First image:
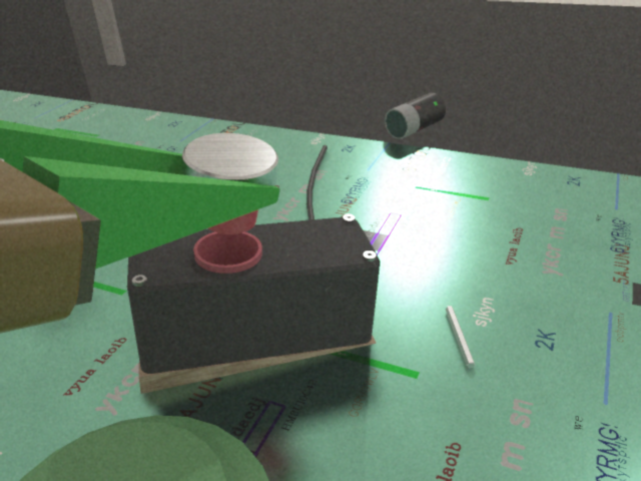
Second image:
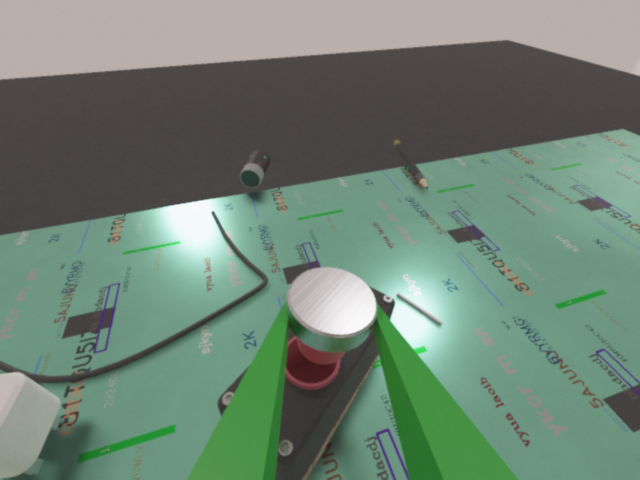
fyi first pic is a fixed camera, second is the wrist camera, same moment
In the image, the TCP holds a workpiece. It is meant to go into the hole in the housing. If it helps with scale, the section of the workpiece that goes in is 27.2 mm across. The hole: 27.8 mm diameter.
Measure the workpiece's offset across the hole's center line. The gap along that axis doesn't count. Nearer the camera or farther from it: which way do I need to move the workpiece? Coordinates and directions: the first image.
Farther from it.
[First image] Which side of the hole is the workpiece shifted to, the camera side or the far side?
The camera side, 5.3 mm.
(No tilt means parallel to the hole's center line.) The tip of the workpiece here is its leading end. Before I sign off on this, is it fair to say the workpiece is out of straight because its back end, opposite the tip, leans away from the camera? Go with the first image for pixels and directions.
No
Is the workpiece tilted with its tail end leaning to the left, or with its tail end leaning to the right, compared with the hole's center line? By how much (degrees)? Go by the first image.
Right, 4 degrees
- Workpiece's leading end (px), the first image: [228, 218]
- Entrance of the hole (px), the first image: [228, 247]
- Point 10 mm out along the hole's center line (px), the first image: [227, 229]
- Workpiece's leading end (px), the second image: [322, 341]
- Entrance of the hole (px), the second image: [311, 357]
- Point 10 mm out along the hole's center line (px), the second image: [311, 346]
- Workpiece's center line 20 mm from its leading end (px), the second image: [328, 314]
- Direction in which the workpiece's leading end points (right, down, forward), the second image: [-0.14, 0.78, 0.61]
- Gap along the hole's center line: 18.8 mm
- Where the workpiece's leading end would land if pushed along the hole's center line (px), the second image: [320, 362]
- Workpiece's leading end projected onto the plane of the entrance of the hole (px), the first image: [230, 254]
